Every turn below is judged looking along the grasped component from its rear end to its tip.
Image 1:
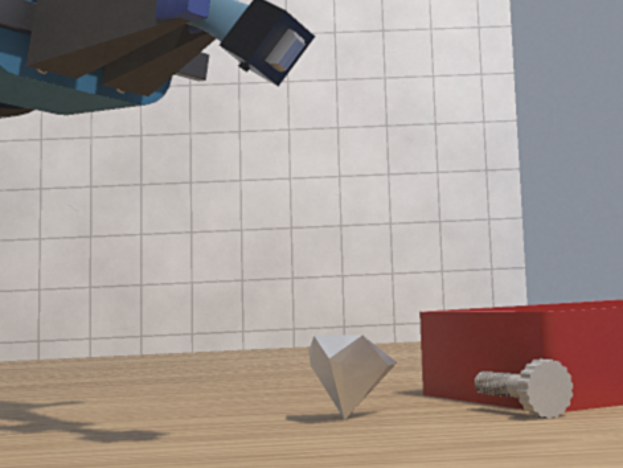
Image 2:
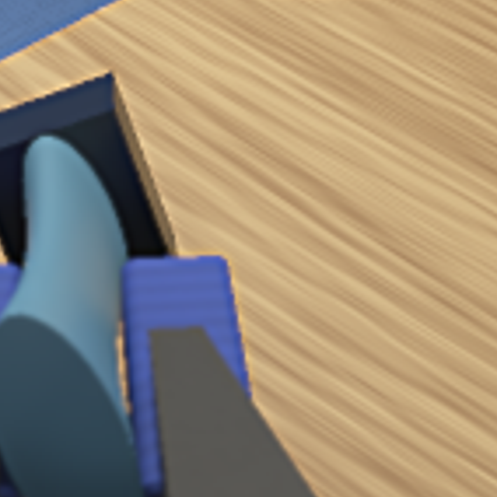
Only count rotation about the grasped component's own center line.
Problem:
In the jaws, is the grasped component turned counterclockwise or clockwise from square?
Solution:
Counterclockwise
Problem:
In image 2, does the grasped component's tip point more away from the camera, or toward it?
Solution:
Away
